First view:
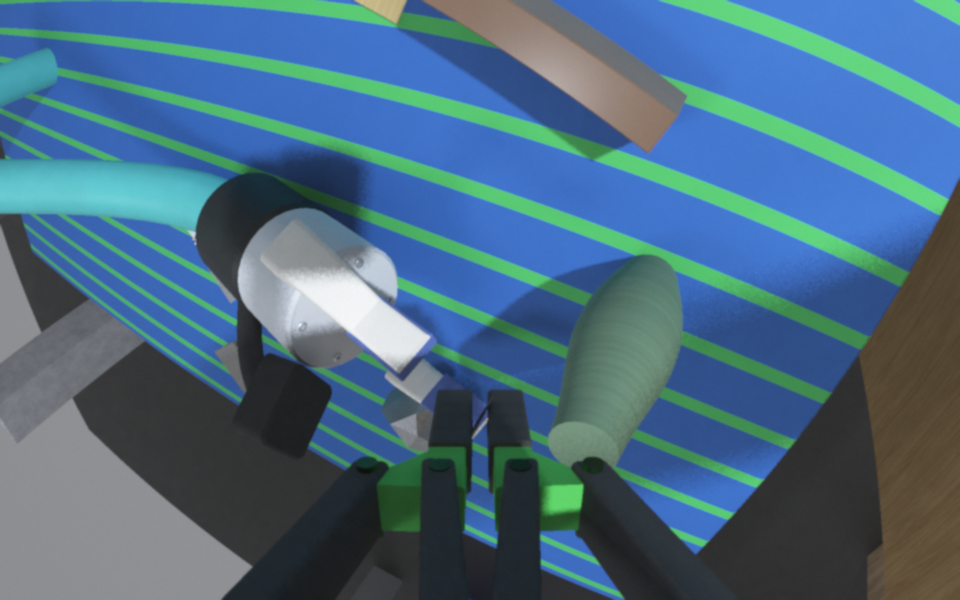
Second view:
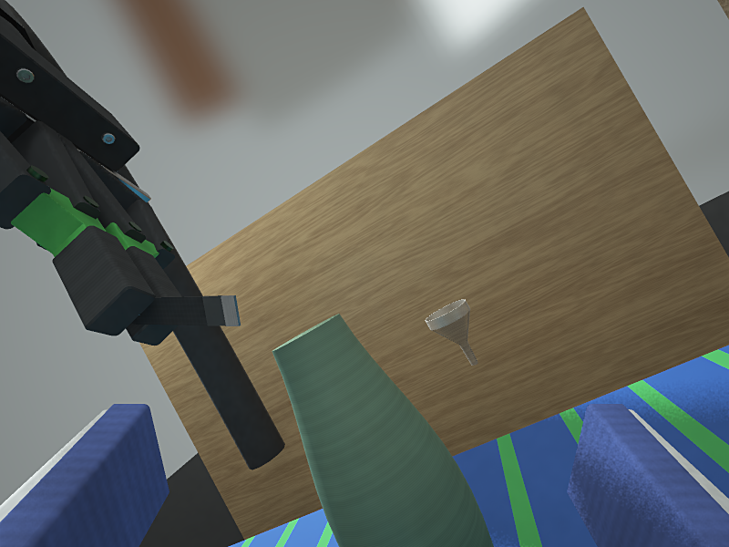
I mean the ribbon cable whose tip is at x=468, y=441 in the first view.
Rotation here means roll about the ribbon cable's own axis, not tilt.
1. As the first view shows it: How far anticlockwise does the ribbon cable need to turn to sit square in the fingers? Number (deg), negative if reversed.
31
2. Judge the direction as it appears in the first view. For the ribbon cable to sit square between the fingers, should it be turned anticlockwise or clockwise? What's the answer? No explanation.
anticlockwise
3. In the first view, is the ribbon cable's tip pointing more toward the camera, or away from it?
away
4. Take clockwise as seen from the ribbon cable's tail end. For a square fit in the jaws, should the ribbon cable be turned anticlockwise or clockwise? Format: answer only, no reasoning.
anticlockwise
